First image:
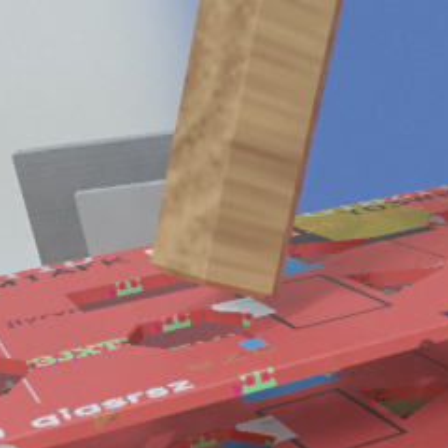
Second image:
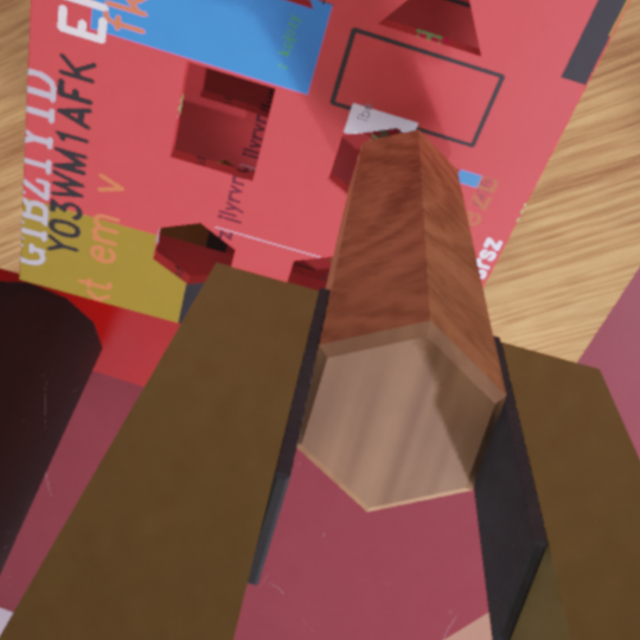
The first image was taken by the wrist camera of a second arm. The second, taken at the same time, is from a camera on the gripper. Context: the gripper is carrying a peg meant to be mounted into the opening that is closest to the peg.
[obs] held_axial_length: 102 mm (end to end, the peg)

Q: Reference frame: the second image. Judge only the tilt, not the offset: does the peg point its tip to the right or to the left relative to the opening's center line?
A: Left
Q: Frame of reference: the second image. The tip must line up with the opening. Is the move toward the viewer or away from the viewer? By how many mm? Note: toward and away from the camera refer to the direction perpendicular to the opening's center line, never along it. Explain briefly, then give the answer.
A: The second image: tip at [402, 181], opening at [381, 172]
The first image: tip at [215, 284], opening at [190, 326]
Let g be the gap along the axis, d the offset away from the second image's camera, and s the offset to the right in the second image
s ≈ 4.6 mm
In the second image it looks 1.1 mm out along the axis: 0.62 g + 0.78 d - 0.01 s = 1.1
In the first image it looks 6.4 mm out along the axis: 0.96 g - 0.1 d - 0.24 s = 6.4
Solving: g = 7.4 mm, d = -4.4 mm
Final answer: 4.4 mm away
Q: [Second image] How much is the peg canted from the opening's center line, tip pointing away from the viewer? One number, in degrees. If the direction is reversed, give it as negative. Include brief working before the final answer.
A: If it were straight, the peg would be seen about 39° from end-on
It's seen about 15° from end-on
Its rear end leans 39 - 15 = 24° toward the viewer, so its tip points away from the viewer
Final answer: 24
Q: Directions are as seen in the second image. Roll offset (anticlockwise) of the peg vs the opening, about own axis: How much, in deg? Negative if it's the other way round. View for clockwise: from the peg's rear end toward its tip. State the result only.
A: 1
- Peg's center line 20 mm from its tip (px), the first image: [240, 166]
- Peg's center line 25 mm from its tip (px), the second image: [401, 215]
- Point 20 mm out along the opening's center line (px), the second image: [370, 231]
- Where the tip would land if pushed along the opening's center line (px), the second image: [405, 160]
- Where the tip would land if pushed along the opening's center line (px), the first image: [223, 325]
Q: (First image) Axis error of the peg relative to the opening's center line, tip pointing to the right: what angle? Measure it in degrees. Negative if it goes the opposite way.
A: -23
